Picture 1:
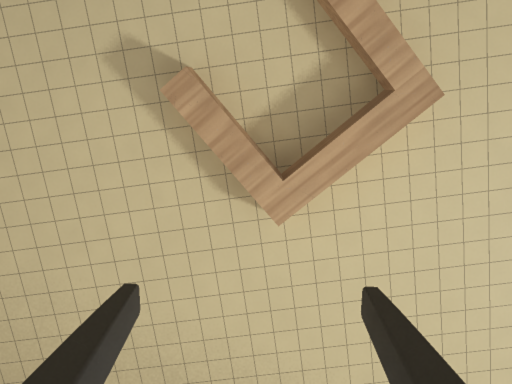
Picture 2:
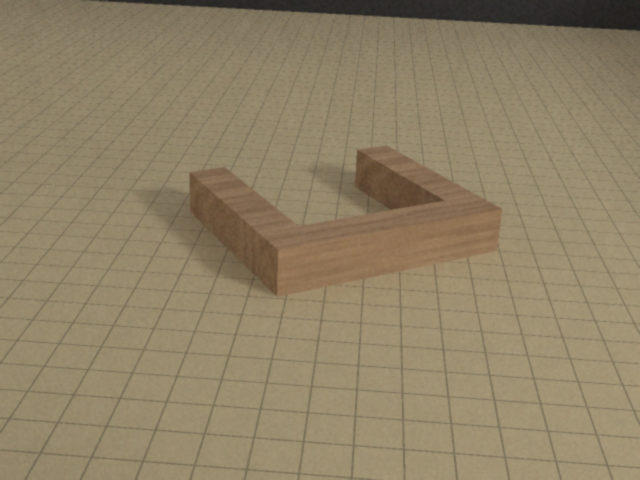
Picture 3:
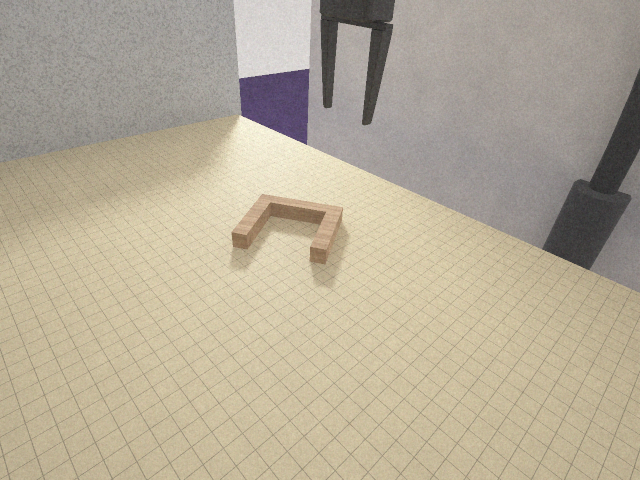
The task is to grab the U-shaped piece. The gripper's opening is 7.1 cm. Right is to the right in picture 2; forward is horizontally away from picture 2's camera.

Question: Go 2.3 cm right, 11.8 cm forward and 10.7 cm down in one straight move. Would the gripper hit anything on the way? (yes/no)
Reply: no
